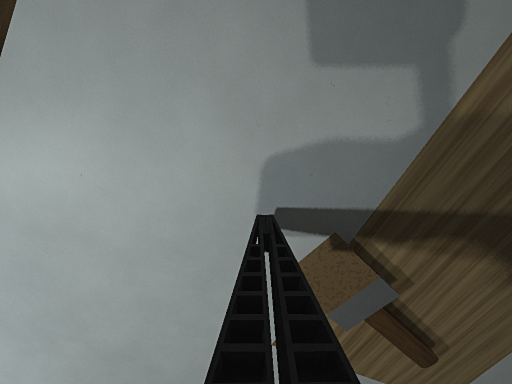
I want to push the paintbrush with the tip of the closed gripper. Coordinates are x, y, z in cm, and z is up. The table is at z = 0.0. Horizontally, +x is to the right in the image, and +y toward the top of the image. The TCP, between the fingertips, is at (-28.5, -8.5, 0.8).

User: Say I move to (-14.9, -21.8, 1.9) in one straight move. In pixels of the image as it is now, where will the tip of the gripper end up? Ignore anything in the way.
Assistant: (419, 366)

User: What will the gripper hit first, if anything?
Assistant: The paintbrush
